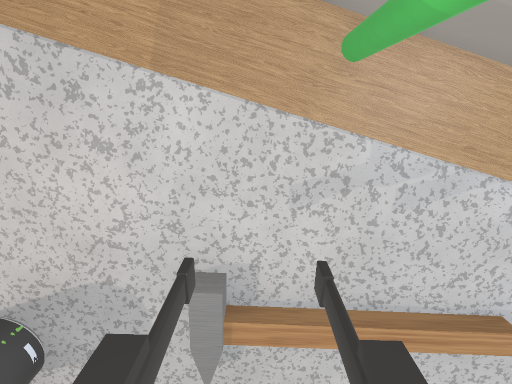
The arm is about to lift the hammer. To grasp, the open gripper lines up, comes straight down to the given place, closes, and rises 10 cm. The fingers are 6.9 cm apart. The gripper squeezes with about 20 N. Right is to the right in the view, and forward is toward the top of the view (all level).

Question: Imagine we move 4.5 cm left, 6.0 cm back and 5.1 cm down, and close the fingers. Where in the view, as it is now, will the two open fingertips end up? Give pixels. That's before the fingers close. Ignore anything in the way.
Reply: [160, 297] and [243, 299]

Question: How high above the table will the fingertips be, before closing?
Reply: 1.0 cm

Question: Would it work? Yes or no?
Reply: Yes

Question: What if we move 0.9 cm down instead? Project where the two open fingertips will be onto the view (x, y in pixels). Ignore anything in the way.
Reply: [198, 263] and [312, 266]

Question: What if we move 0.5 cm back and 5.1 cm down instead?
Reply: [211, 238] and [301, 240]
